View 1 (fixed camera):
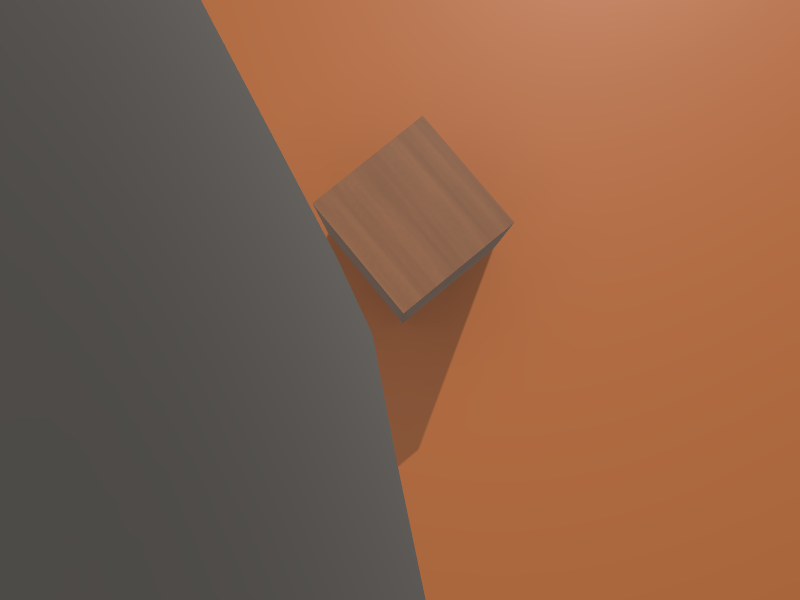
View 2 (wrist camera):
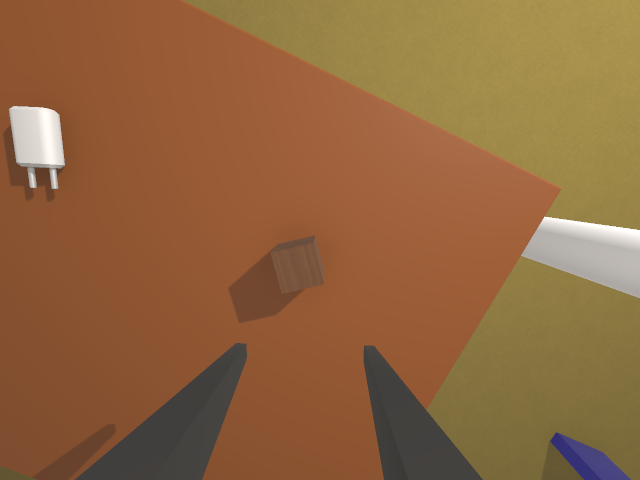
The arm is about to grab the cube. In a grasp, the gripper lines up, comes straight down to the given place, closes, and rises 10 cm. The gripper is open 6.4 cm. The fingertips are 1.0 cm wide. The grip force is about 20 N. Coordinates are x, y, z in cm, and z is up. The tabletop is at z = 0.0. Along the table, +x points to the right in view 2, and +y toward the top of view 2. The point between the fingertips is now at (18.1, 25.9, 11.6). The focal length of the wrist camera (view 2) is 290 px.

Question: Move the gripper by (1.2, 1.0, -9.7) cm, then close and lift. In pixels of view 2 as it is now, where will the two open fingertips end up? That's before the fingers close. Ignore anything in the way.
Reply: (289, 277) and (363, 278)

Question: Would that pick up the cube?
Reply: No.
